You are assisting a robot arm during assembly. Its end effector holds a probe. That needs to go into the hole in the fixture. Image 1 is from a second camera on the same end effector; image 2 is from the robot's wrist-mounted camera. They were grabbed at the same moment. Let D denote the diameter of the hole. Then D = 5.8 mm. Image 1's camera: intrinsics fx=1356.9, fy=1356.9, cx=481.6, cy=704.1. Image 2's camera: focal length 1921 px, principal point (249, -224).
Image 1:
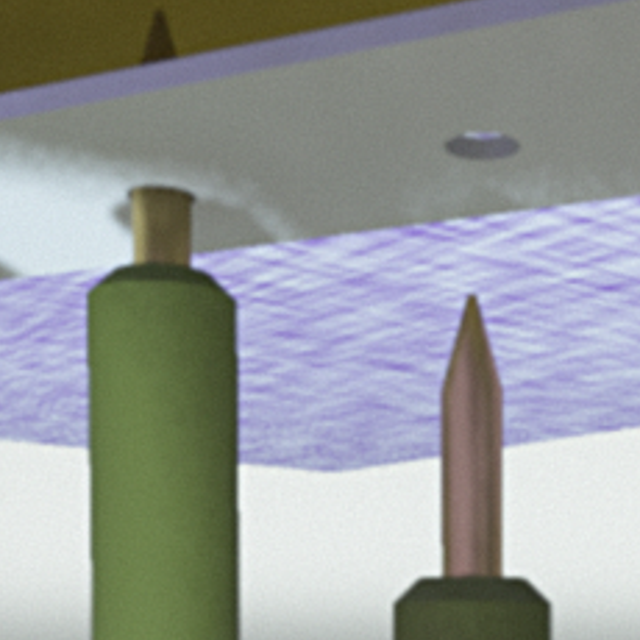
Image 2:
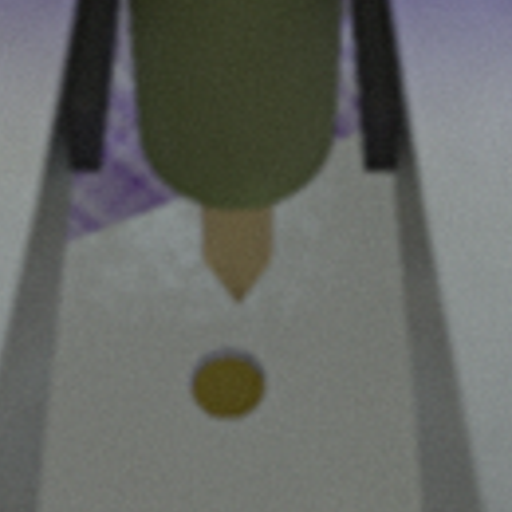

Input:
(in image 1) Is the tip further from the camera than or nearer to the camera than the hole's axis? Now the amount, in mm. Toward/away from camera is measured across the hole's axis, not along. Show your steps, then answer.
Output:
Image 1: tip at (472, 294), hole at (482, 146)
Image 2: tip at (238, 298), hole at (228, 383)
Let g be the gap along the axis, d the offset away from image 1's camera, and s the offset to the right in image 1
s ≈ -0.8 mm
In image 1 it looks 10.5 mm out along the axis: 0.94 g + 0.33 d = 10.5
In image 2 it looks 5.7 mm out along the axis: 0.41 g + 0.91 d + 0.03 s = 5.7
Solving: g = 10.6 mm, d = 1.5 mm
So: Further, 1.5 mm

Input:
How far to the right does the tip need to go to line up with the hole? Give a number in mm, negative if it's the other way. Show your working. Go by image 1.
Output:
Tip at (472, 294), hole at (482, 146)
Gap along the axis ≈ 10.6 mm
Pushed straight in, it lands at (472, 154)
Its miss has a component of 10.3 px to the left
Scale that way ≈ 13.15 px/mm
Offset = 10.3 / 13.15 = 0.8 mm
So: 0.8
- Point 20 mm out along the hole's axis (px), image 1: (482, 414)
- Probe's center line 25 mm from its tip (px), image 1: (472, 619)
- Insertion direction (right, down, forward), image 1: [0.00, -1.00, -0.05]
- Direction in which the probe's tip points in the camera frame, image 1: [0.00, -1.00, -0.05]
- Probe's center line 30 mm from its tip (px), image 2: (236, 66)
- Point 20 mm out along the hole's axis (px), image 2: (225, 254)
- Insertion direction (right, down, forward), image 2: [0.00, 0.67, 0.74]
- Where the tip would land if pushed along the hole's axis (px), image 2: (238, 363)
